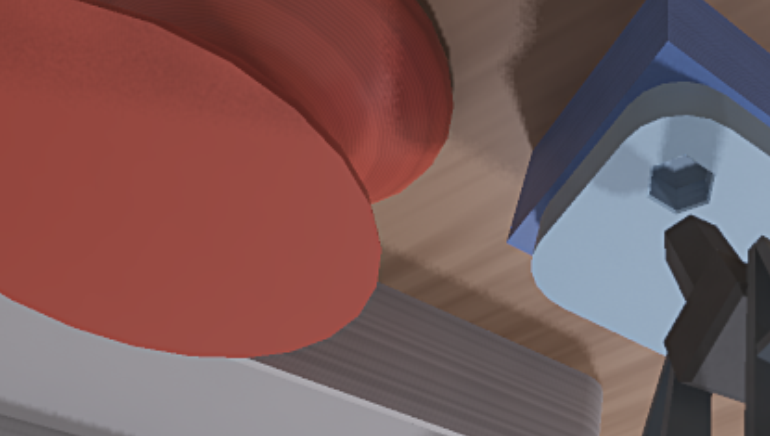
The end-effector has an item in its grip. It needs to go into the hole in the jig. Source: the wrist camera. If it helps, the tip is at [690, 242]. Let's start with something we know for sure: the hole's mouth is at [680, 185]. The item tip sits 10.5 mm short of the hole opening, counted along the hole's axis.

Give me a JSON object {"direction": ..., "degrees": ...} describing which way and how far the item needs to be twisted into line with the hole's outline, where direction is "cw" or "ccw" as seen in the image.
{"direction": "cw", "degrees": 7}

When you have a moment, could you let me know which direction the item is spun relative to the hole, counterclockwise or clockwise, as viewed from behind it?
Counterclockwise

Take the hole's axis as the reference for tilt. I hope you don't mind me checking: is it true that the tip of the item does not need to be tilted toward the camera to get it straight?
No

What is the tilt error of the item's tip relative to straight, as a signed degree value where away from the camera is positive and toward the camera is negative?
+17°
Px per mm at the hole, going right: 5.9

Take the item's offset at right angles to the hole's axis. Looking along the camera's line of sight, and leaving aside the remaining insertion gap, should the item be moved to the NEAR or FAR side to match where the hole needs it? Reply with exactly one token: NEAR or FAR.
NEAR

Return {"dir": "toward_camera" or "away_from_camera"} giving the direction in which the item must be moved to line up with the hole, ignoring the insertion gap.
{"dir": "toward_camera"}
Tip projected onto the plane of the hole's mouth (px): [689, 203]
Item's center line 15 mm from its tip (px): [715, 283]
